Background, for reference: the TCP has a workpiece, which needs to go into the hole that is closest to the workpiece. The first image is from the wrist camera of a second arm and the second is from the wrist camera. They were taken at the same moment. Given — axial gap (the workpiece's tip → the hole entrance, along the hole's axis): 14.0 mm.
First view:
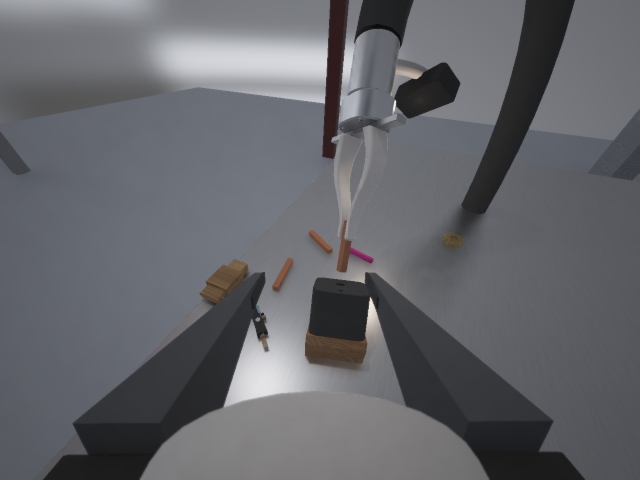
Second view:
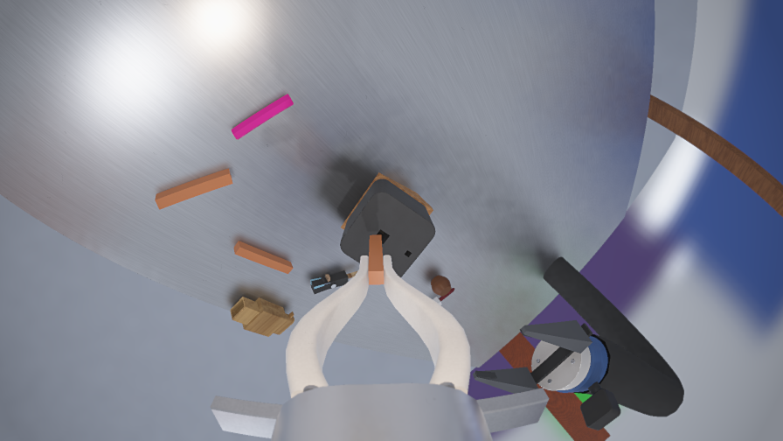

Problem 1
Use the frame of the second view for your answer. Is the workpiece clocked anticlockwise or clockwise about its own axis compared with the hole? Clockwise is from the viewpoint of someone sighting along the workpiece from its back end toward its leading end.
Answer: Anticlockwise

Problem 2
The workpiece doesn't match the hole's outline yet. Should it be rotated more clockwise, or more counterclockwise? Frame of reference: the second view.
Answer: It should be rotated more clockwise.

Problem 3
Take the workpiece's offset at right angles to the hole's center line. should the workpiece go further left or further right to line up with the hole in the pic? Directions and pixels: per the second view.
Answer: further right

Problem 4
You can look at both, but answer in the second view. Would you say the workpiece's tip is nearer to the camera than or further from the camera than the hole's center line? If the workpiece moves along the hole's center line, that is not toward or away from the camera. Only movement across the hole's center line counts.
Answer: Nearer

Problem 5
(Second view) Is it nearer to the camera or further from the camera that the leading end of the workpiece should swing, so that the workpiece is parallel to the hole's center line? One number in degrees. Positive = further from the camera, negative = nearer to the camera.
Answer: -2

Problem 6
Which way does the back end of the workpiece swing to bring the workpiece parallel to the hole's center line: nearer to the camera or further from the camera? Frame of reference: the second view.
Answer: Further

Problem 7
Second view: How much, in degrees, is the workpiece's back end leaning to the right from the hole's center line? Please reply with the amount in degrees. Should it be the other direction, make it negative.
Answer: 1
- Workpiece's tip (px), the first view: (341, 271)
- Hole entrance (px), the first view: (340, 284)
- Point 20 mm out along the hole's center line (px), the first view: (342, 267)
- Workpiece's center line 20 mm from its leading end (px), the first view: (344, 254)
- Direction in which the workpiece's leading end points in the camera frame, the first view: [-0.15, 0.98, 0.12]
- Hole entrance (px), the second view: (381, 236)
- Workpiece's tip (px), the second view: (375, 240)
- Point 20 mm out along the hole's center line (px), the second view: (381, 247)
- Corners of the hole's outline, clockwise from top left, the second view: (380, 229), (390, 235), (383, 244), (373, 238)
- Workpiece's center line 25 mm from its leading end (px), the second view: (375, 254)
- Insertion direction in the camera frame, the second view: [-0.02, -0.32, 0.95]
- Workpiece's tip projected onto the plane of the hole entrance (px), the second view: (375, 233)
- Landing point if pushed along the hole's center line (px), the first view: (339, 283)
